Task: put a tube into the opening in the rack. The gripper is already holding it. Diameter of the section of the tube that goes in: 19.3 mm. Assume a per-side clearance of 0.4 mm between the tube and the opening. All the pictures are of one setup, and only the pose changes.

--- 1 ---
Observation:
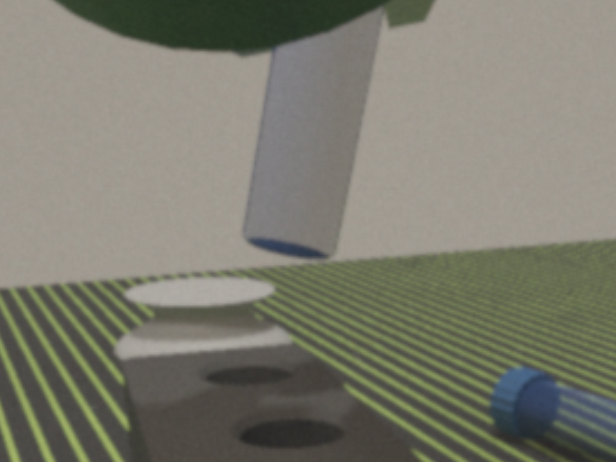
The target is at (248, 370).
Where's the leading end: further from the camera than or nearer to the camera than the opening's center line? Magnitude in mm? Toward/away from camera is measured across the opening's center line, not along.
16.3 mm nearer
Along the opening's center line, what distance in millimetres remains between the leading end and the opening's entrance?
29.9 mm

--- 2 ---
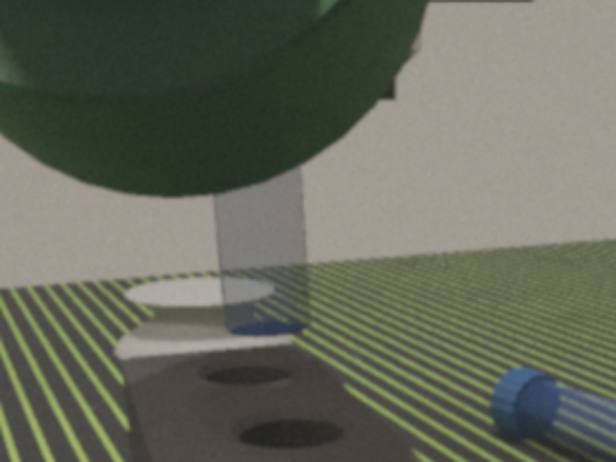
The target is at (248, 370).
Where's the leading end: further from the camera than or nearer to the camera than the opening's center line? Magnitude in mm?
1.4 mm nearer
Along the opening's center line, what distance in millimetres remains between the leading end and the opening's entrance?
9.8 mm

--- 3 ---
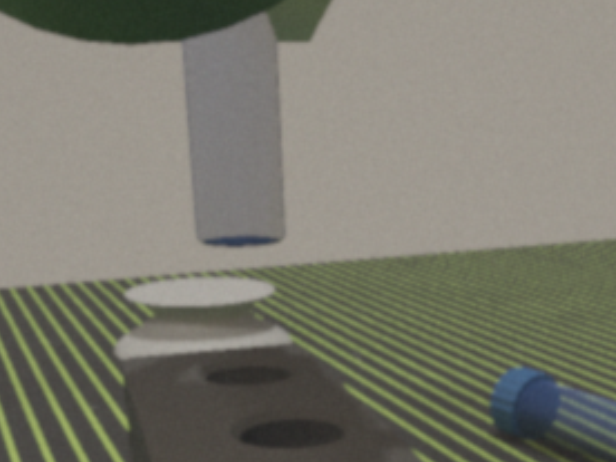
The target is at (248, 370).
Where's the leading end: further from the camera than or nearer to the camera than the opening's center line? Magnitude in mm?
0.0 mm
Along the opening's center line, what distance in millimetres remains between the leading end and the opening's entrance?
29.3 mm

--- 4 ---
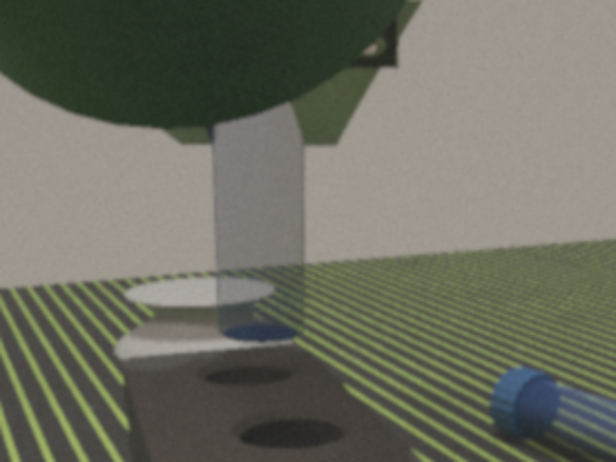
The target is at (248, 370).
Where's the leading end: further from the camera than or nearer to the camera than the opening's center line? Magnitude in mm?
1.1 mm nearer
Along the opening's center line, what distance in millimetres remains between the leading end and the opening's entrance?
8.8 mm

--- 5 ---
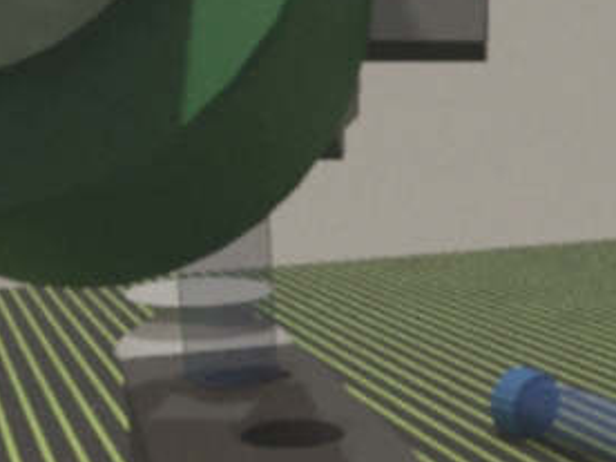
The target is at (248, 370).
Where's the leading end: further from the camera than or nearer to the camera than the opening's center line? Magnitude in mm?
15.3 mm nearer
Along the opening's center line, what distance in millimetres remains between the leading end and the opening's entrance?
3.0 mm

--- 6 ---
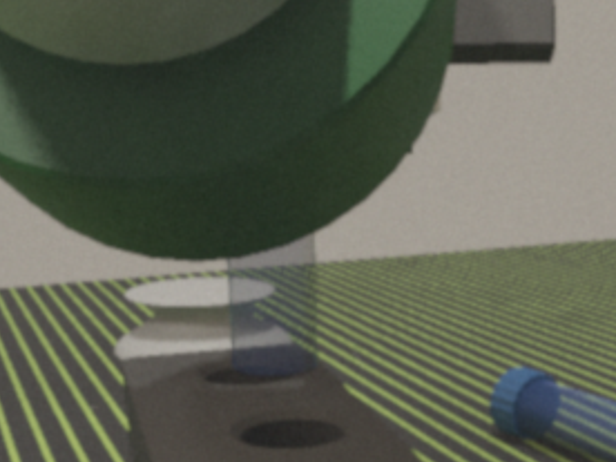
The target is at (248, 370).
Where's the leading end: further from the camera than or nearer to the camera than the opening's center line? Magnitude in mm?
1.2 mm nearer
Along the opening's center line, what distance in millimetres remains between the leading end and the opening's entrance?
0.9 mm

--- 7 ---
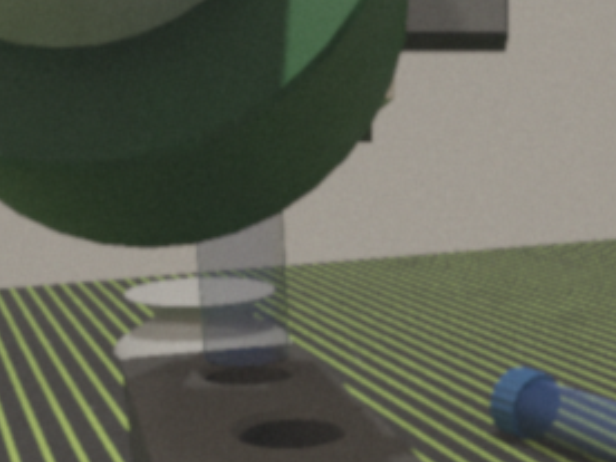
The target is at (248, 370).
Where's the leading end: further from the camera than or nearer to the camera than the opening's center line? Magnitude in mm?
0.1 mm nearer
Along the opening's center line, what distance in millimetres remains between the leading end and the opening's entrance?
2.9 mm

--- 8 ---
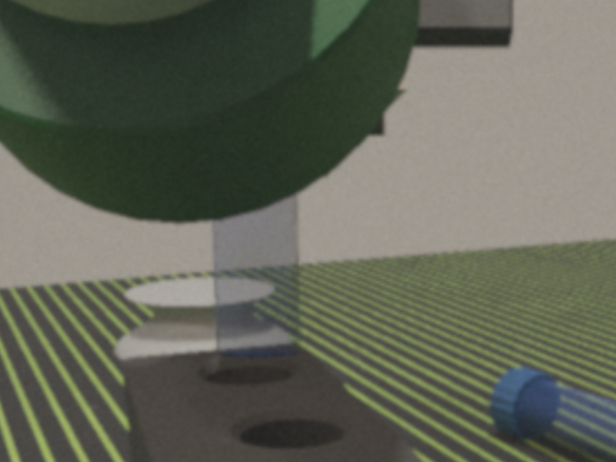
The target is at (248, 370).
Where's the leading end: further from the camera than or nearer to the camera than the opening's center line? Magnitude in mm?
4.1 mm further
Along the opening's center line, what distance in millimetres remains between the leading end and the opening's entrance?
2.6 mm
